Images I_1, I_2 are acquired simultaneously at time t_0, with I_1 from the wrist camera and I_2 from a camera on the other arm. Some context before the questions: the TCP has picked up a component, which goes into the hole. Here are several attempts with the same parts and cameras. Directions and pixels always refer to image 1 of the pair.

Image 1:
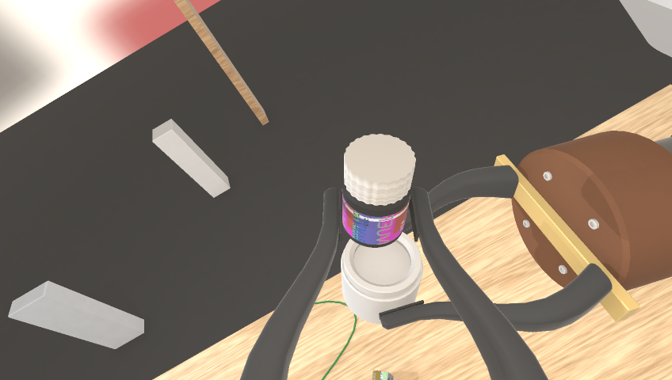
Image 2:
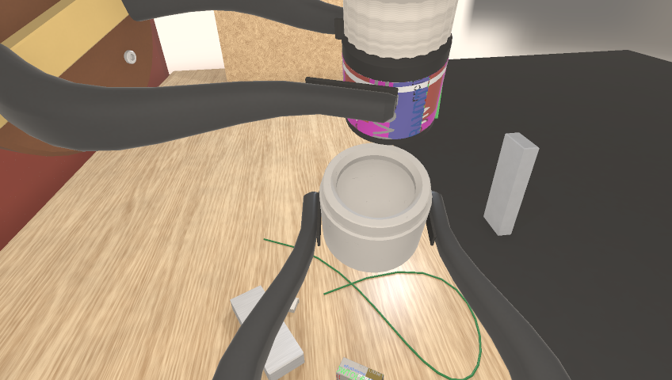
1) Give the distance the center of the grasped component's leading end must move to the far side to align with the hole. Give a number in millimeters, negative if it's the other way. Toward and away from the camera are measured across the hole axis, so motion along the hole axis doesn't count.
0
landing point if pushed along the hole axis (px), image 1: (370, 254)

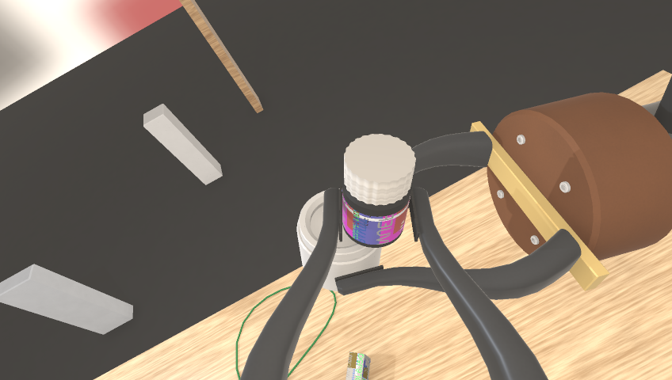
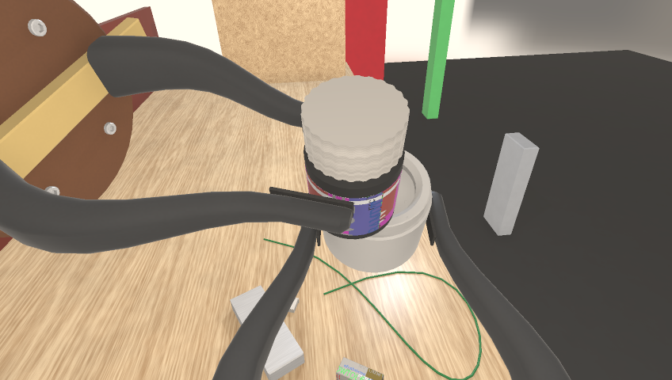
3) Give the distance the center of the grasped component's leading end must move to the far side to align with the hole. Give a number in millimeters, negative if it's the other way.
5
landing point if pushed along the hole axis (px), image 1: (372, 228)

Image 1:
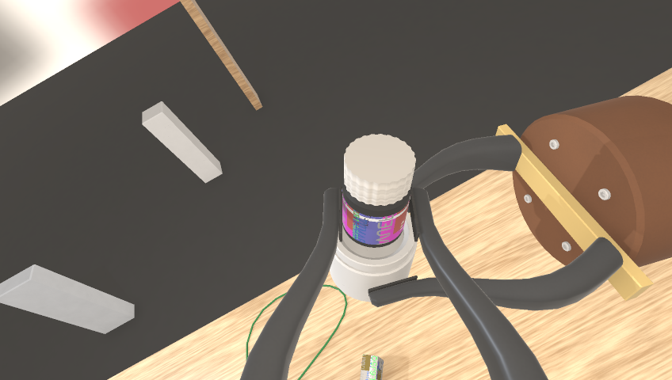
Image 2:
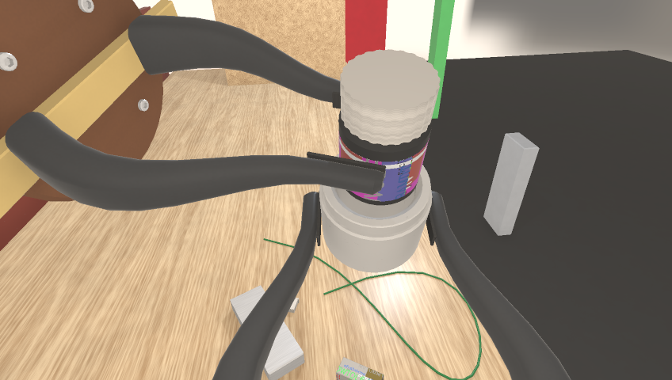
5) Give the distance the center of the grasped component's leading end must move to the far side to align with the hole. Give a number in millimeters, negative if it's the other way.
0
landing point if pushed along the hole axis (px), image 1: (372, 226)

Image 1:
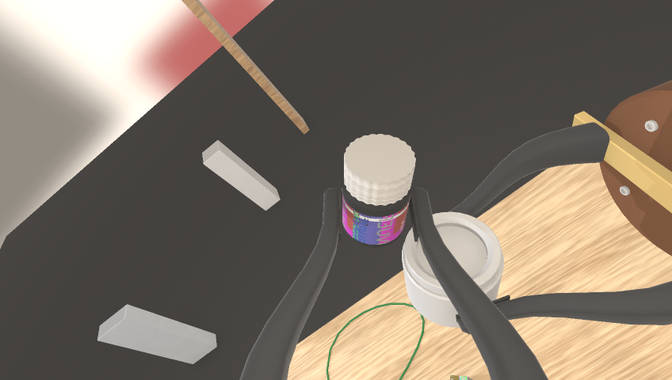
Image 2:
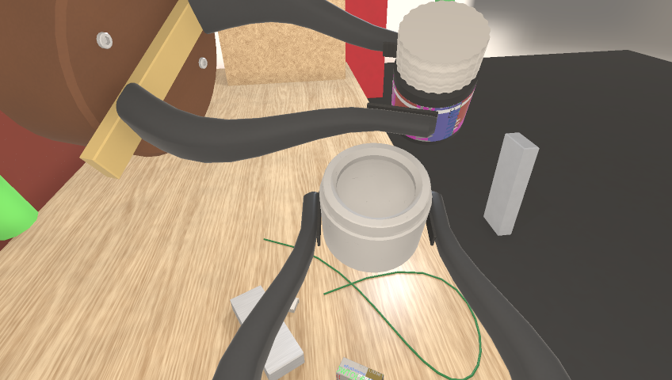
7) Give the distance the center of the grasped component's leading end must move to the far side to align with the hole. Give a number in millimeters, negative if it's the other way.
-12
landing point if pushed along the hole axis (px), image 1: (374, 230)
